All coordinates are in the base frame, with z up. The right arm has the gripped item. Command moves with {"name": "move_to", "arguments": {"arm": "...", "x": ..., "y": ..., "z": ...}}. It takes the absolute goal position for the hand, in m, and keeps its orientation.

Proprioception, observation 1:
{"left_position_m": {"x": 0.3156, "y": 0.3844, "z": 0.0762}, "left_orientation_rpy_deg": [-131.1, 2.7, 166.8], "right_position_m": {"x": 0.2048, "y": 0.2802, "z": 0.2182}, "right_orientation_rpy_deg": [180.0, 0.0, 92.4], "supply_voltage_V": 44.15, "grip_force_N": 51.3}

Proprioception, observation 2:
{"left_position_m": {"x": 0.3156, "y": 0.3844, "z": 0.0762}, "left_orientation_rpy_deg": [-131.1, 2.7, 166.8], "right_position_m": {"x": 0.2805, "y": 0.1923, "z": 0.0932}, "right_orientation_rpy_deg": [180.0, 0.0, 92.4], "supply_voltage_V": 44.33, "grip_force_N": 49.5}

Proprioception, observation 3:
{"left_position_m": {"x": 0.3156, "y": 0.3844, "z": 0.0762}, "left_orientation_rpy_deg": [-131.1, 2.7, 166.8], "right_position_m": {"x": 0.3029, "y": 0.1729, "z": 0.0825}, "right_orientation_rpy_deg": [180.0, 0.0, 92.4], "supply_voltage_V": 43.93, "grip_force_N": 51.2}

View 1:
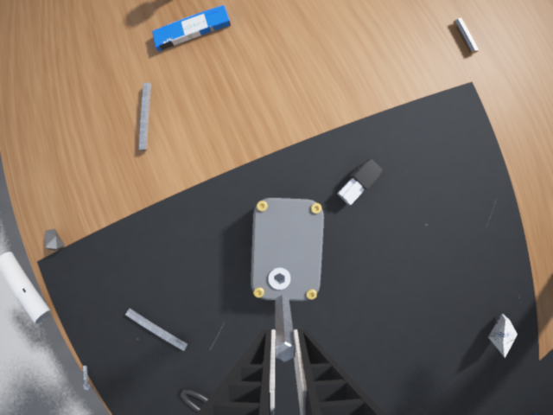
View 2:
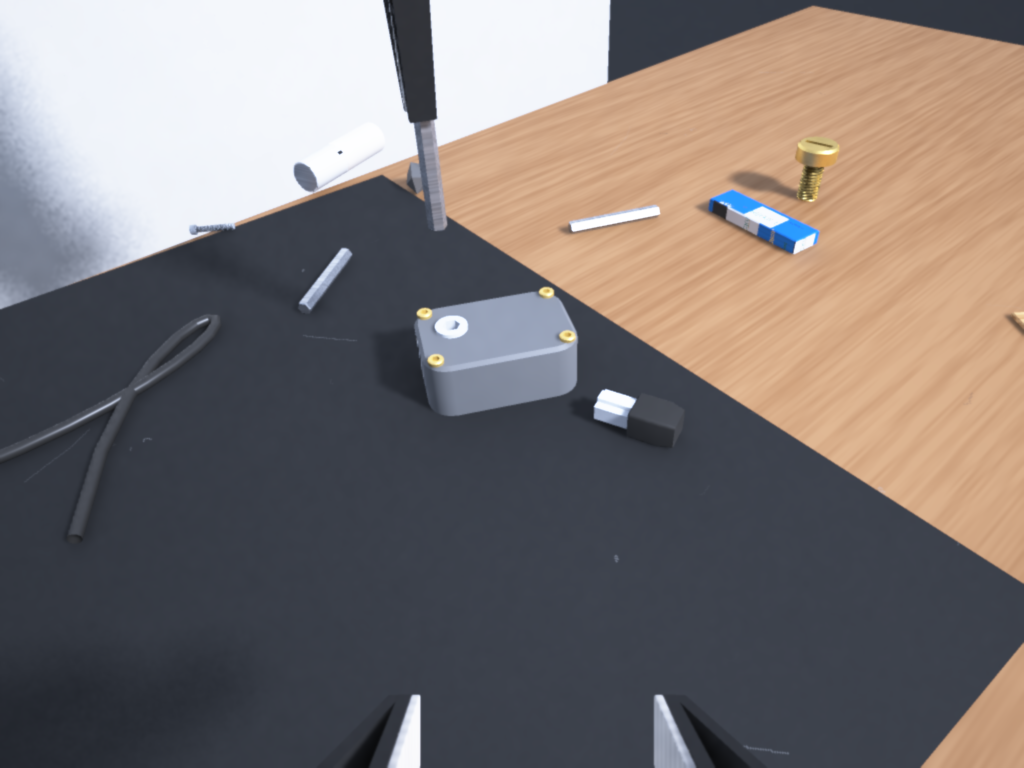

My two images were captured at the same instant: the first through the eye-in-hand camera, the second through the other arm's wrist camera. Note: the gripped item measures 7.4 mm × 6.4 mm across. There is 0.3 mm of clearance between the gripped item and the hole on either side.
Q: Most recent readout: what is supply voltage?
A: 43.93 V
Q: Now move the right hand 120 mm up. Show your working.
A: Now at {"x": 0.3029, "y": 0.1729, "z": 0.0825}
Move by {"x": 0.0000, "y": 0.0000, "z": 0.1200}
x: 0.3029 + 0.0000 = 0.3029
y: 0.1729 + 0.0000 = 0.1729
z: 0.0825 + 0.1200 = 0.2025
So: {"name": "move_to", "arguments": {"arm": "right", "x": 0.3029, "y": 0.1729, "z": 0.2025}}
